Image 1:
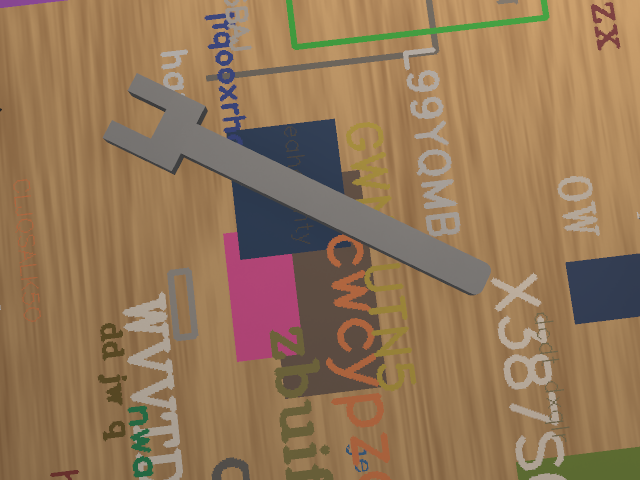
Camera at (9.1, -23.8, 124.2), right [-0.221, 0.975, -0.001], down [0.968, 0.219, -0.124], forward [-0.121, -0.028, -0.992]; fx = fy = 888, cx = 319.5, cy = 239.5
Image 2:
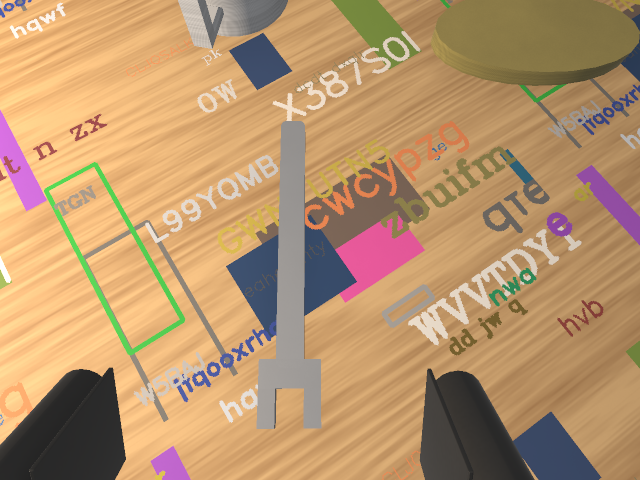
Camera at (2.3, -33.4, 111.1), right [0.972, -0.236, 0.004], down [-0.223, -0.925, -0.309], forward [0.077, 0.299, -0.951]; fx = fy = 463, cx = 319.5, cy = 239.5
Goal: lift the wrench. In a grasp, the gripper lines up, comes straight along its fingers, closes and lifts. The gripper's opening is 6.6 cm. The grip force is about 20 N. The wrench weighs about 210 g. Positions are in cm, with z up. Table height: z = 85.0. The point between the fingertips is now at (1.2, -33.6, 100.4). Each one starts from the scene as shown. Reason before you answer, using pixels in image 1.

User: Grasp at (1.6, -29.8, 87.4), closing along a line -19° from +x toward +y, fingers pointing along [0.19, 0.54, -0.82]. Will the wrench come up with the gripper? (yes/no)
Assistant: Open fingertips: (176, 212) and (260, 82)
Their height above the table: 2.4 cm
Way in: clear.
Between the pads: nothing. They close 1.0 cm short of it.
Answer: no

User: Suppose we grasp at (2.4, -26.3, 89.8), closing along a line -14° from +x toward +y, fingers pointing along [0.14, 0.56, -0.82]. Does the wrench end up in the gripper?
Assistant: Open fingertips: (255, 245) and (330, 97)
Their height above the table: 4.8 cm
Way in: clear.
Between the pads: nothing. They close 4.0 cm short of it.
Answer: No.

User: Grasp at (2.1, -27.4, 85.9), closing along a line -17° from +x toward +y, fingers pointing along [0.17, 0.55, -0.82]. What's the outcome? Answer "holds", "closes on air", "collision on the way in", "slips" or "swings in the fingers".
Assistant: Open fingertips: (235, 241) and (310, 113)
Their height above the table: 0.9 cm
Way in: clear.
The fingers overlap it by 0.8 cm from their tips.
Width at the pads: 1.5 cm
Once gripped, the pads press on it head-on.
Weight: about 210 g
Center of mass: (284, 186)
The pads can hold that.
Answer: holds
